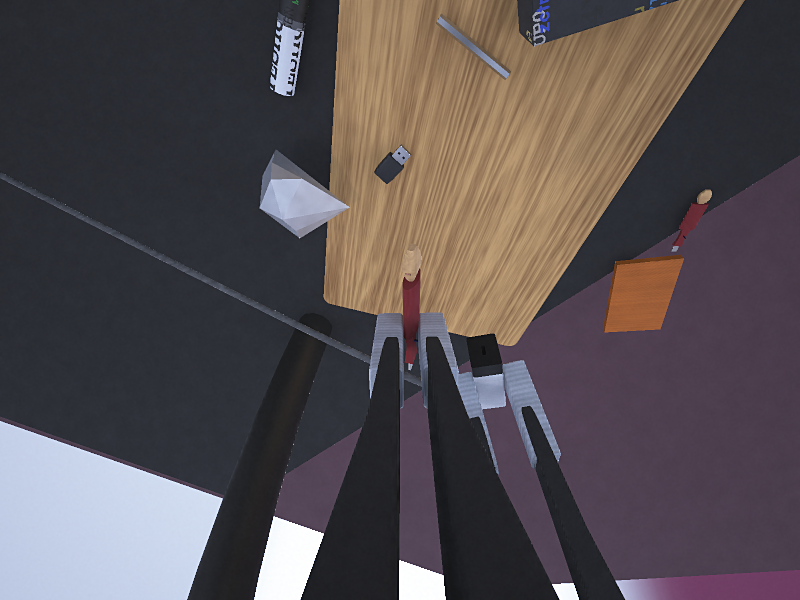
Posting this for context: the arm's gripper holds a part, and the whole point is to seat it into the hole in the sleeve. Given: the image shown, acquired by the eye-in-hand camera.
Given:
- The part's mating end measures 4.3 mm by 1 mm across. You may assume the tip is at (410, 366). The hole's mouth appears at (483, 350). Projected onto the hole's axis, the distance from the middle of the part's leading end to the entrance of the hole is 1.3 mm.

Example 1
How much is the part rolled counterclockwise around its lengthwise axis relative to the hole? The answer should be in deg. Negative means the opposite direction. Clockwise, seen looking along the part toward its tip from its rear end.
-17

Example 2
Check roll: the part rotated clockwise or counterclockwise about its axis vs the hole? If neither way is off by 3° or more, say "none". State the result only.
clockwise

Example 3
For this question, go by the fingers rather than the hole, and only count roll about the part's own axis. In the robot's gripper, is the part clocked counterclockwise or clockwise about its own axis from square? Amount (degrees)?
clockwise, 17°

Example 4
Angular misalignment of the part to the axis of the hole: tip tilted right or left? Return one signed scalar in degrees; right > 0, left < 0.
-14

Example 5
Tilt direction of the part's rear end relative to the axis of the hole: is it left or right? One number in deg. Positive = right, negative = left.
+14

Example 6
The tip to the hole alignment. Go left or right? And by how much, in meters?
right, 0.0308 m

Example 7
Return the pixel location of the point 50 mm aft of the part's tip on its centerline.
(411, 272)

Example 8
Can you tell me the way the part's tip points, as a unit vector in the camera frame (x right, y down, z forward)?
[0.02, 0.74, 0.68]

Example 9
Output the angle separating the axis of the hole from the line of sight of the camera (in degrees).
35°

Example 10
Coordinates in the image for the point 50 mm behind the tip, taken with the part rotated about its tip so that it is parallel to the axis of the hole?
(375, 281)

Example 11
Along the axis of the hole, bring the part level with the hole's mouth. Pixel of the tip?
(411, 368)
